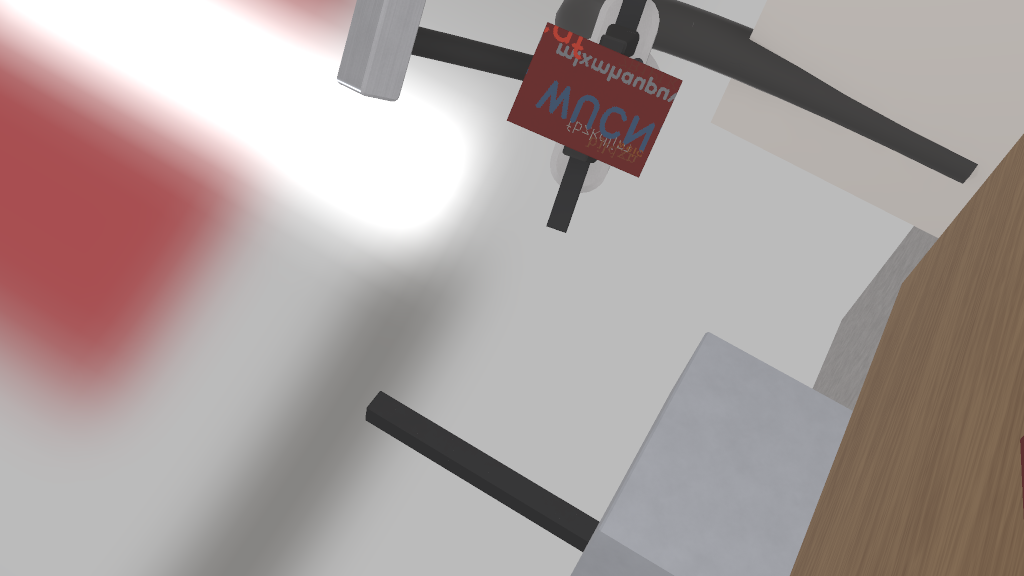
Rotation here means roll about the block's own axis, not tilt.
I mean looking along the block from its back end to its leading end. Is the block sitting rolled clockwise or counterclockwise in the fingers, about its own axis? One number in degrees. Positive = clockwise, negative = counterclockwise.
-5

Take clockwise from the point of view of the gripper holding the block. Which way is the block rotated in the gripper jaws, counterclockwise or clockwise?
counterclockwise

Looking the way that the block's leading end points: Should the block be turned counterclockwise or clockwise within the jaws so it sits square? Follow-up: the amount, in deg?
5° clockwise
